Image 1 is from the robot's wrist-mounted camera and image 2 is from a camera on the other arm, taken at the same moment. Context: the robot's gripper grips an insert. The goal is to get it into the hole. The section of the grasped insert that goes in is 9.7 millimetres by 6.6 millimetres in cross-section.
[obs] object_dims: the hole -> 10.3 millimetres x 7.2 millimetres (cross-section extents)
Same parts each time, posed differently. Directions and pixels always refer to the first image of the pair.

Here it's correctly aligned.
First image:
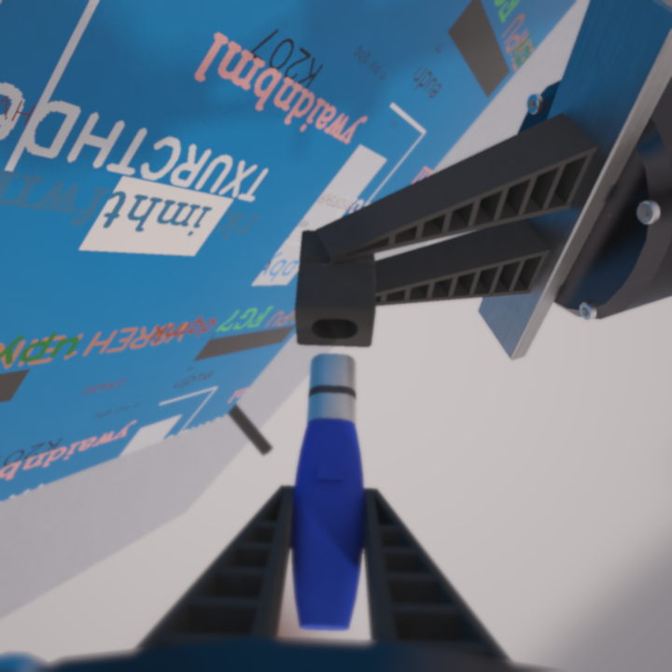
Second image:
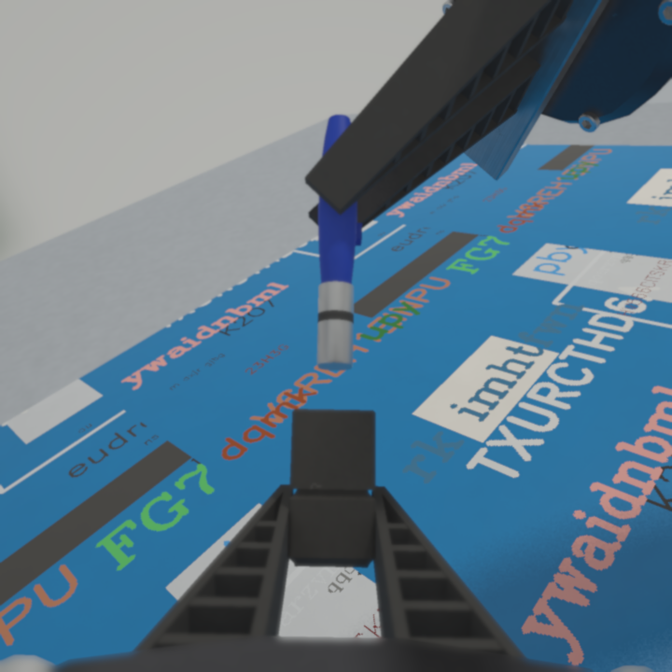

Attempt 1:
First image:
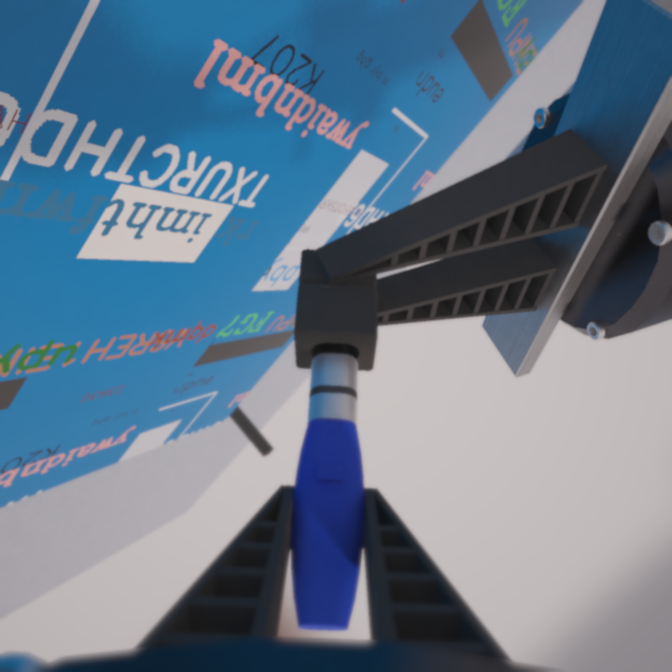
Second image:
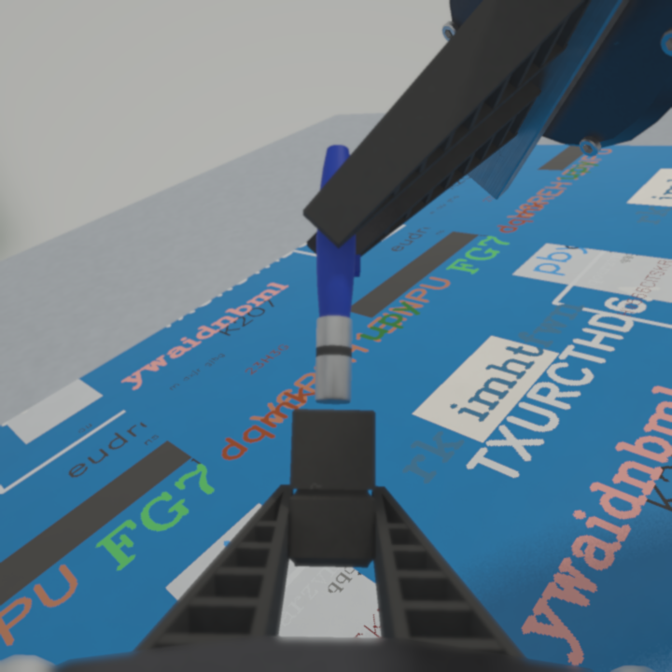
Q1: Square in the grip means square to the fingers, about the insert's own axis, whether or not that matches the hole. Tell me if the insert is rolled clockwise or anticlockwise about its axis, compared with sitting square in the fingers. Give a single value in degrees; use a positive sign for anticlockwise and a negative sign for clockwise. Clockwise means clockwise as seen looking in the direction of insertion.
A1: 0

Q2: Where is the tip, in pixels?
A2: (334, 361)

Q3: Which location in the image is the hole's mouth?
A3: (335, 352)

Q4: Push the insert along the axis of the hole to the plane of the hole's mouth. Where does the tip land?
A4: (335, 353)
